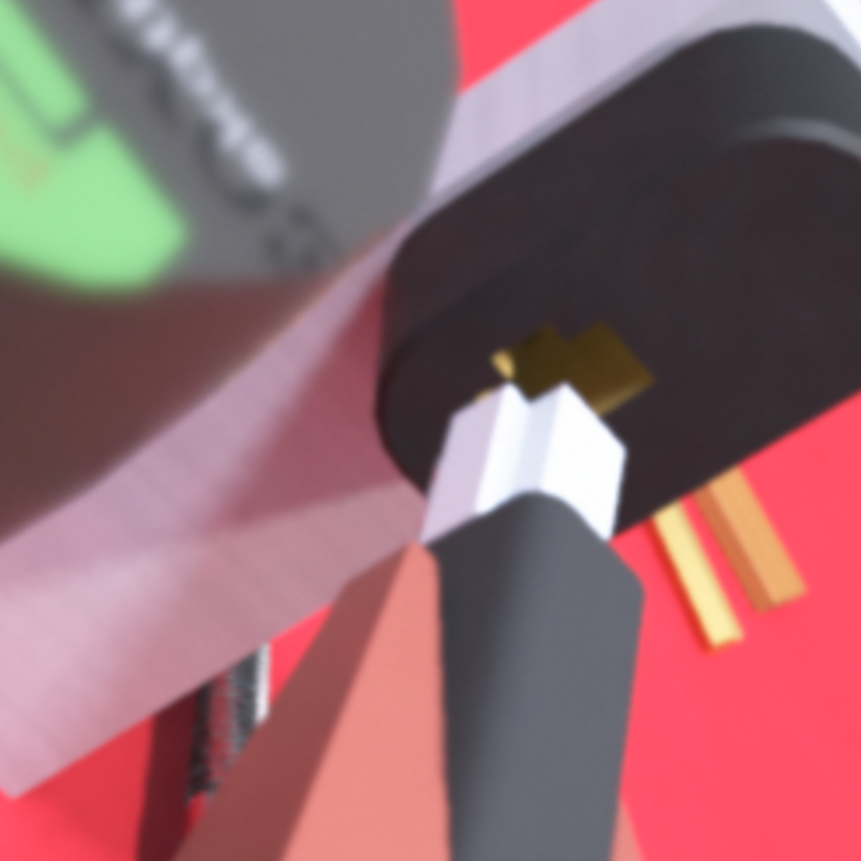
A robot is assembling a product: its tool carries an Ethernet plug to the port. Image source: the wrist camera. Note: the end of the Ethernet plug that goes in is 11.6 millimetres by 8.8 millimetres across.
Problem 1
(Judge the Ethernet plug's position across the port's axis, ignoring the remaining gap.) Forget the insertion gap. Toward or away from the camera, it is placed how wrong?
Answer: Too much toward the camera
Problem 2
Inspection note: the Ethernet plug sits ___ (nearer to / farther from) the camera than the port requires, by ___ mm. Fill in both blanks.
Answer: Nearer to, 1.5 mm
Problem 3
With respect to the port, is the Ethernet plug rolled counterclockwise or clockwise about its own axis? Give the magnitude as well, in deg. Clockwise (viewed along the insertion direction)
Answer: counterclockwise, 1 deg
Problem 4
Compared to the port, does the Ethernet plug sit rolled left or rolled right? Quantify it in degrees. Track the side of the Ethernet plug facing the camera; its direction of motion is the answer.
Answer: left, 1 deg
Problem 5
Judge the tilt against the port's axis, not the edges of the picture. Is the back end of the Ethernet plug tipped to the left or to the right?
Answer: left
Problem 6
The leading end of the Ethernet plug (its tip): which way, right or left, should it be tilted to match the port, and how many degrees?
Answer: Left, 9°
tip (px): [530, 451]
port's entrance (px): [565, 390]
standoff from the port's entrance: 9.5 mm
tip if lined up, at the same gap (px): [569, 467]
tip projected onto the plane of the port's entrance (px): [528, 374]
